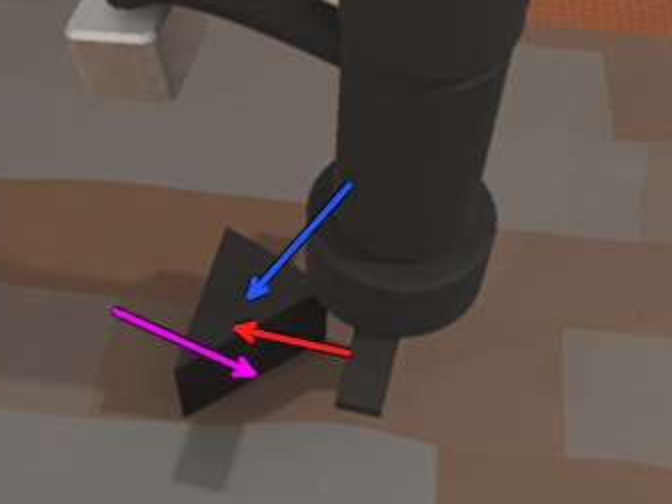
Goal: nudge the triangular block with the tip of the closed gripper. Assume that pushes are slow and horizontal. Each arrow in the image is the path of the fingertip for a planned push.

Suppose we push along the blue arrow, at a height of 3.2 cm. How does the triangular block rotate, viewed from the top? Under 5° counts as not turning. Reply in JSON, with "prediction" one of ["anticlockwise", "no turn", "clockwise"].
{"prediction": "no turn"}
